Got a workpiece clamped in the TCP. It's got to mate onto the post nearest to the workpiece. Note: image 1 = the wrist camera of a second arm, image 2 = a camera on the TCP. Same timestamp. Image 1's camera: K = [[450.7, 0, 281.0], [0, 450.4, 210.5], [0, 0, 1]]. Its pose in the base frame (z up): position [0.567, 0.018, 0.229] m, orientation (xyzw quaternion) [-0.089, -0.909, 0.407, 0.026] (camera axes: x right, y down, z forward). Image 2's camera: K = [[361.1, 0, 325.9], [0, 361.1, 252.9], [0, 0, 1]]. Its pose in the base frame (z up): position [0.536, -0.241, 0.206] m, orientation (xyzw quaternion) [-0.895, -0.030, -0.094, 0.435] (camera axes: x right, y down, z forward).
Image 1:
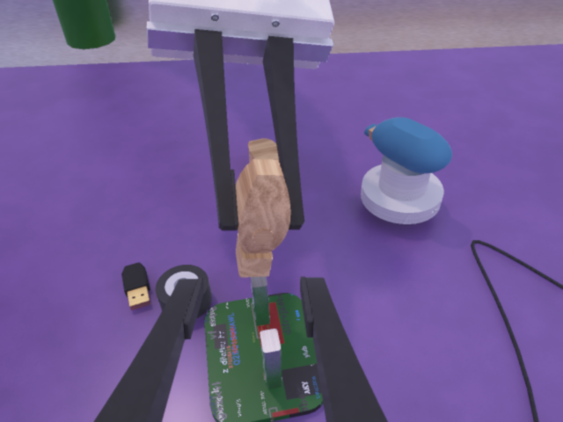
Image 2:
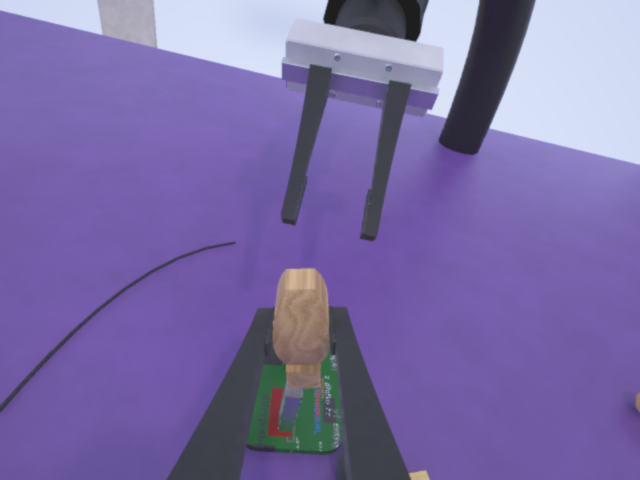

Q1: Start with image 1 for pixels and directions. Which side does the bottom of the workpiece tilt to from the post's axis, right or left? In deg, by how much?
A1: Left, 11°

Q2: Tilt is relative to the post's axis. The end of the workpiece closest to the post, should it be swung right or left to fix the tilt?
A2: It should be swung right.

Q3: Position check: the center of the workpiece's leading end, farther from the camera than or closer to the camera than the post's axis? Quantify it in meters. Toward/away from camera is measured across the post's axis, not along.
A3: Closer, 0.001 m

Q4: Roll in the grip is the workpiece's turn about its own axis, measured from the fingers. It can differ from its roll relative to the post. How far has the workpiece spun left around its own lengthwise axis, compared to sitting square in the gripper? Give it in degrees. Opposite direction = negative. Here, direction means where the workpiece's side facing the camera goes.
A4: 0

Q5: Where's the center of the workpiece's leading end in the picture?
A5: [251, 263]

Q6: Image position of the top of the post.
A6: [258, 278]

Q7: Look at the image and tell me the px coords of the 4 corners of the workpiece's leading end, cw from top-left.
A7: [235, 250], [263, 250], [269, 276], [239, 277]

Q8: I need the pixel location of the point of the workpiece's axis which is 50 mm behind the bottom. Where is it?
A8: [264, 186]

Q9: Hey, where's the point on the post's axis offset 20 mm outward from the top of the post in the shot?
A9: [256, 252]

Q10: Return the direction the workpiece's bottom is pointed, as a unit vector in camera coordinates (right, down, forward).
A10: [-0.15, 0.76, 0.63]

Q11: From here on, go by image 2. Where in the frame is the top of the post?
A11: [295, 386]

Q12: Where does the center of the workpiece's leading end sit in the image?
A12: [304, 370]

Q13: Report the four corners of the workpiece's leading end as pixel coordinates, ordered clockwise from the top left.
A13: [289, 354], [319, 354], [320, 388], [287, 389]

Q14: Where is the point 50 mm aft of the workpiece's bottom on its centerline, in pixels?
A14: [301, 298]

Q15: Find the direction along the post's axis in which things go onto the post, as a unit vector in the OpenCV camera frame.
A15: [-0.19, 0.77, 0.60]

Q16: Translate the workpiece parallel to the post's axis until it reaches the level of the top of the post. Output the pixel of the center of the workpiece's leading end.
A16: [300, 385]

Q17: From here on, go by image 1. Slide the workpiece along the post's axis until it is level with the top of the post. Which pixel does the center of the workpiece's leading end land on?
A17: [253, 279]

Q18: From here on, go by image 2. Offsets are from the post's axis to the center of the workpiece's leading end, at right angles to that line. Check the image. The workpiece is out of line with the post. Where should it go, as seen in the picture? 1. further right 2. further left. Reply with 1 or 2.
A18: 2

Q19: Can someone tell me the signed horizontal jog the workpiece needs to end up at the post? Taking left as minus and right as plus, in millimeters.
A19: -2 mm
